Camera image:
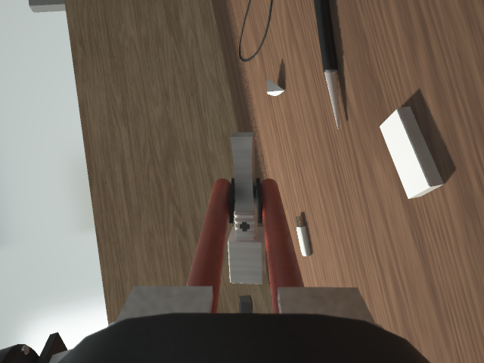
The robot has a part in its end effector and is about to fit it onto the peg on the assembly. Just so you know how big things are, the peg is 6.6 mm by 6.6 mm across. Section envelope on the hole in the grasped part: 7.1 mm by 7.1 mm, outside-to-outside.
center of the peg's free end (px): (245,298)
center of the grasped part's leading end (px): (248,274)
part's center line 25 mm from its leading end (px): (246,230)
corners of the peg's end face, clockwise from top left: (240,295), (249,294), (251,300), (241,301)
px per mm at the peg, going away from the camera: 1.1
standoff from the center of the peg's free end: 16.9 mm
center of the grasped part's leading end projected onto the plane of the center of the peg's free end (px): (248,302)
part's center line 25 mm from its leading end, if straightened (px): (248,230)

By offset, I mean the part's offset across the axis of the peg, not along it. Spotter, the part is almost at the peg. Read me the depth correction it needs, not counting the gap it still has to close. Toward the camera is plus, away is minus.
-3.4 mm

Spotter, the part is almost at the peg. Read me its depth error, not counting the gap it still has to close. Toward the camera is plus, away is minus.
+3.4 mm

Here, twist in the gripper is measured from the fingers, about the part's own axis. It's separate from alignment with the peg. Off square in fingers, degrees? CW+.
+7°

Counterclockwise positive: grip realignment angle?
+7°

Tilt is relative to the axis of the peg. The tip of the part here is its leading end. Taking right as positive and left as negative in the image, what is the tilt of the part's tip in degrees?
2°

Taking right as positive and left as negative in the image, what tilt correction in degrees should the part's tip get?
-2°

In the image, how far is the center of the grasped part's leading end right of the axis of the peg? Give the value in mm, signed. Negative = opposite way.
1.4

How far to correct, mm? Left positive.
1.4 mm

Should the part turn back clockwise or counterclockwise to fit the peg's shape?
counterclockwise

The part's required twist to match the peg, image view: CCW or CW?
CCW

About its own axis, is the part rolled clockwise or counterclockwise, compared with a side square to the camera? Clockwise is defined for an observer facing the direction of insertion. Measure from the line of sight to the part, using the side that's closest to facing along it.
clockwise
